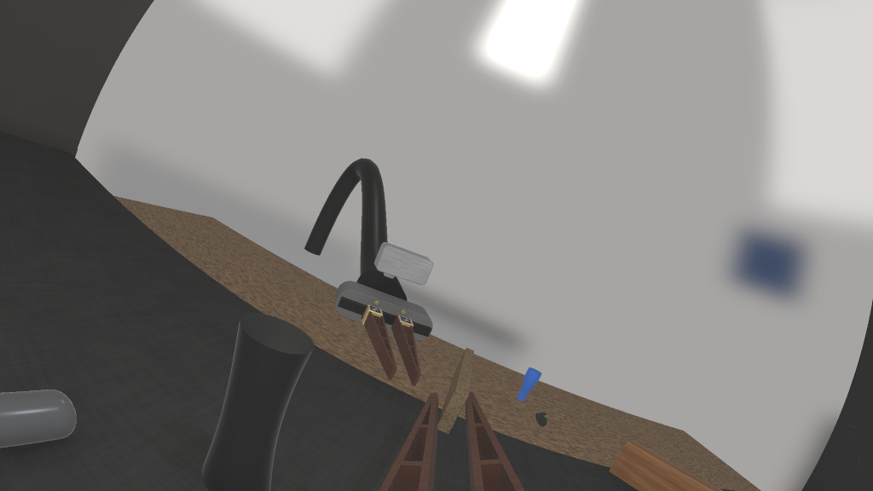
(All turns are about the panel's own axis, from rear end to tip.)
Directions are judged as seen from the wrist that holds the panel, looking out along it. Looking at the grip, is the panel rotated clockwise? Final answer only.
yes

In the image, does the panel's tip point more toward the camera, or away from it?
away
